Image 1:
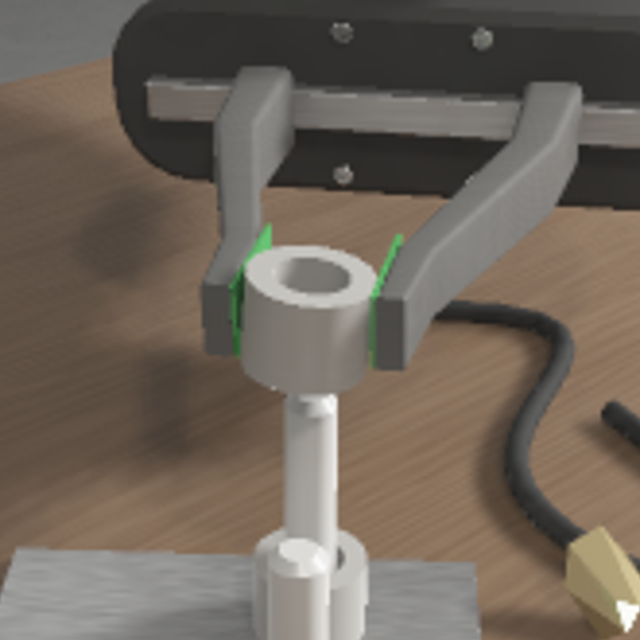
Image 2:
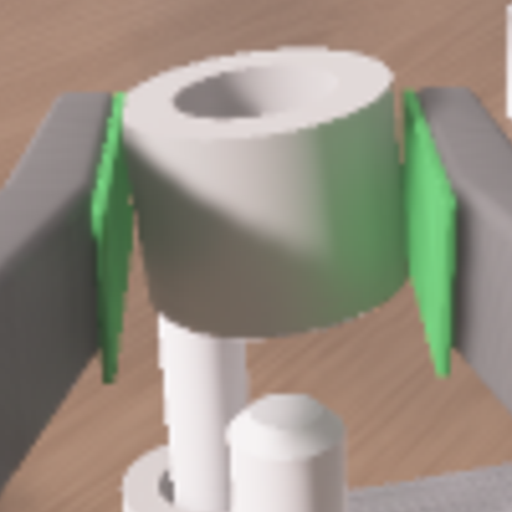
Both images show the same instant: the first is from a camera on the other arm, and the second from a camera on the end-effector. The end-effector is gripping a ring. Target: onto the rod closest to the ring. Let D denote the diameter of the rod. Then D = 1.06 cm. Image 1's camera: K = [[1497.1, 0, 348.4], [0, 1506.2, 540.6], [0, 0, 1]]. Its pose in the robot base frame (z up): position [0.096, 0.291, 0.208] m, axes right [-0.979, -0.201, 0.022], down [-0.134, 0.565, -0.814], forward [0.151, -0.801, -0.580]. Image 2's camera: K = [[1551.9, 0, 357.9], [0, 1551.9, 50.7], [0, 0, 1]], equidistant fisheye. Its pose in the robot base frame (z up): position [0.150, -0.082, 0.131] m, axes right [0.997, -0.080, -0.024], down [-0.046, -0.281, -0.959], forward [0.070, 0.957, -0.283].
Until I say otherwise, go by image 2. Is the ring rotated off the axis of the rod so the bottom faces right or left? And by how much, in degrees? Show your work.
Bottom at (280, 279)
10 mm back along its center line: (266, 178)
If it were straight, that would be at (275, 177)
The difference has a component of 9.3 px left
At about 11.23 px/mm, that's 9.3 / 11.23 = 0.8 mm
Its upper end leans asin(0.8 / 10) = 5° that way, so its bottom points right
So: 5° right

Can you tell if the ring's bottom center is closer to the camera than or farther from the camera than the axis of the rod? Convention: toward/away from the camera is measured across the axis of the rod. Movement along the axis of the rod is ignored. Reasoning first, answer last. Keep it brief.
Image 2: bottom at (280, 279), rod at (285, 410)
Image 1: bottom at (303, 363), rod at (311, 394)
Let g be the gap along the axis, d the offset away from image 2's camera, and s the offset to the right in image 2
s ≈ 0.1 mm
In image 2 it looks 12.0 mm out along the axis: 0.87 g + 0.49 d = 12.0
In image 1 it looks 5.7 mm out along the axis: 0.87 g - 0.49 d + 0.11 s = 5.7
Solving: g = 10.2 mm, d = 6.4 mm
So: Farther
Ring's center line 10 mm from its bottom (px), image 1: (308, 316)
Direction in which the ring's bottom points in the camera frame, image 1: [-0.10, 0.80, 0.59]
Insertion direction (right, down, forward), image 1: [-0.02, 0.81, 0.58]
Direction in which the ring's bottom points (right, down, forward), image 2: [0.11, 0.95, 0.28]
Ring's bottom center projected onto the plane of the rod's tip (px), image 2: (284, 377)
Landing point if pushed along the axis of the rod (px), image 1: (303, 410)
